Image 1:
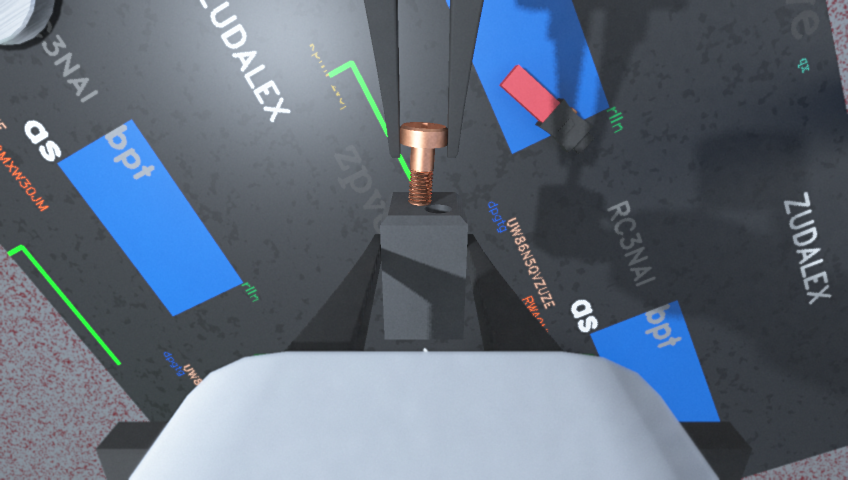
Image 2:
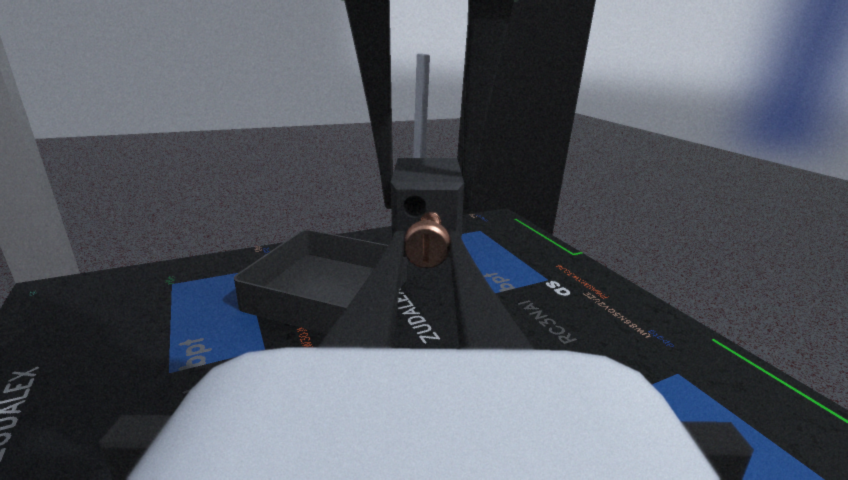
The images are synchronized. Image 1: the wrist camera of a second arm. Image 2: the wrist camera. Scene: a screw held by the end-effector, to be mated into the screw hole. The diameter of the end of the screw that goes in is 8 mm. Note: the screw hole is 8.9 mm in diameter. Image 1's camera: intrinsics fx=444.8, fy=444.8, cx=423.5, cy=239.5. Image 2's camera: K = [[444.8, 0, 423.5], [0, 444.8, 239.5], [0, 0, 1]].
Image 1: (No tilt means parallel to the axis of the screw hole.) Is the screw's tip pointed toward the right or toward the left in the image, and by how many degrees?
Toward the left, 3°
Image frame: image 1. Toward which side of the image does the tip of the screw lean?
Left
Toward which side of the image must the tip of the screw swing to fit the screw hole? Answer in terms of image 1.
Right
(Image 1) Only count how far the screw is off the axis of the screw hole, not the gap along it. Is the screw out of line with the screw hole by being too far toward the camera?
No
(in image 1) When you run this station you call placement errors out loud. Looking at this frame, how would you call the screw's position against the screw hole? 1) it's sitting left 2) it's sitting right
1
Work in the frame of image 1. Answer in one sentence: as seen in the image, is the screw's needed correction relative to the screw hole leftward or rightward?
Its needed correction is rightward.
